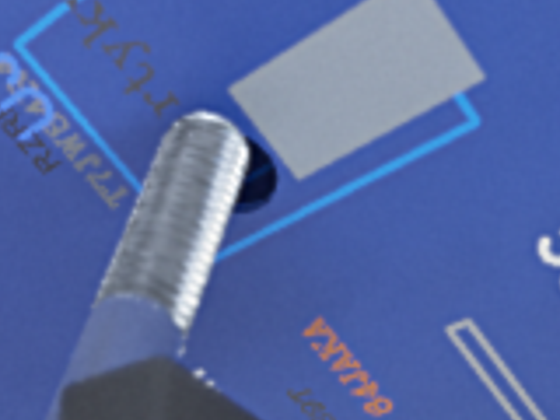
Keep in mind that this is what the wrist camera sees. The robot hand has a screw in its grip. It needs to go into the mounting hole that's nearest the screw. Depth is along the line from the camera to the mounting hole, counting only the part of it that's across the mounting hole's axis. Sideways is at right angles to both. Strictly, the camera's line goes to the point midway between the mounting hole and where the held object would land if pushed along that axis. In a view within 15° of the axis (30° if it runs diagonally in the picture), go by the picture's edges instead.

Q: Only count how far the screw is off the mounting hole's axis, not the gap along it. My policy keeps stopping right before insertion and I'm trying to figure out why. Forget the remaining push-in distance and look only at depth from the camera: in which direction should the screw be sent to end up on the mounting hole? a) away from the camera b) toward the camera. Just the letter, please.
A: a

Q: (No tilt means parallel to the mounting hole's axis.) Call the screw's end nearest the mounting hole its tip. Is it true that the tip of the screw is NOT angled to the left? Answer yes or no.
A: no

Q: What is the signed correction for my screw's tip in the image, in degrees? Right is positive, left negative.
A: 5°

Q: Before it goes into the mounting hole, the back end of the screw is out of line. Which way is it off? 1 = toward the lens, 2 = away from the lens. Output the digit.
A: 2

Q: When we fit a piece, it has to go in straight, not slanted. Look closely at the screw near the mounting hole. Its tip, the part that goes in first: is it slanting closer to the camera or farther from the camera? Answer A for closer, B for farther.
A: A

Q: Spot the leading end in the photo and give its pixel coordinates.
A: (207, 146)

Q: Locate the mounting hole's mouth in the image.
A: (231, 174)

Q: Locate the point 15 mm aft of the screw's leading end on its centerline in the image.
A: (165, 256)

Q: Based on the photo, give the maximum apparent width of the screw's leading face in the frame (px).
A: 83

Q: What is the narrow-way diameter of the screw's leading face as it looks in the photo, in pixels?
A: 66

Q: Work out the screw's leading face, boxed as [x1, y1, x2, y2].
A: [167, 111, 248, 180]

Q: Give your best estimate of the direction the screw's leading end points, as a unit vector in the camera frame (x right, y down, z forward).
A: [0.27, -0.76, 0.59]

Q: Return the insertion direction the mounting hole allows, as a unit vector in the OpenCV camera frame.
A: [0.32, -0.69, 0.65]

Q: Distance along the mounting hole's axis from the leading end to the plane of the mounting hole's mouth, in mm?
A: 1 mm

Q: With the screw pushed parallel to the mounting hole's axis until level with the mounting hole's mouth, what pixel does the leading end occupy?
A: (212, 138)

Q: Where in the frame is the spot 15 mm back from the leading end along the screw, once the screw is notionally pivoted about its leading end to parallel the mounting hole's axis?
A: (156, 241)
